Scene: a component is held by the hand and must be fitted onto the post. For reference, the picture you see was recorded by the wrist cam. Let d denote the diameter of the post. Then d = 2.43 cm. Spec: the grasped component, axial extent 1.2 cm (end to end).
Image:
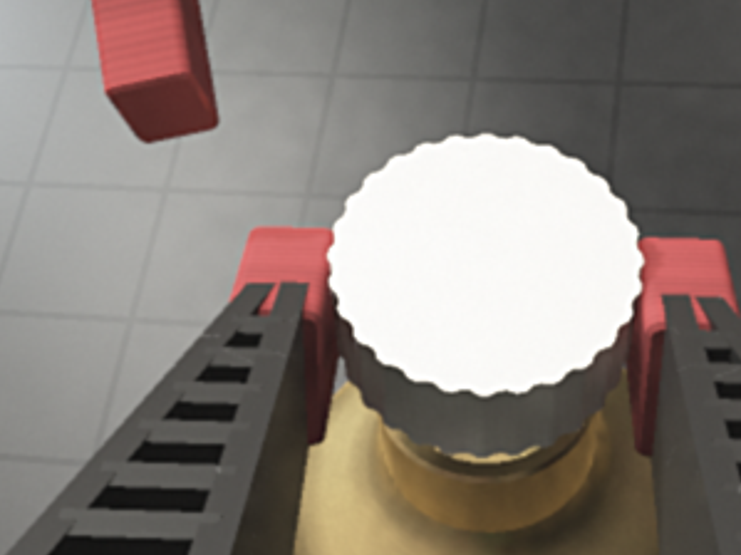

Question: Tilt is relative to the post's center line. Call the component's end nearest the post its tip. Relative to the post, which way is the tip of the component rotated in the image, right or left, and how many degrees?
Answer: Left, 2.3 degrees
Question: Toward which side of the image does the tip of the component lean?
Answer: Left
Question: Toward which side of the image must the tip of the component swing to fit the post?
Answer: Right
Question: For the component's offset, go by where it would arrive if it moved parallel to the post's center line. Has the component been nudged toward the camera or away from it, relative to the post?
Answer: Toward it
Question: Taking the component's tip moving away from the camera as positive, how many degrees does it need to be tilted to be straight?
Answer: -2.8°
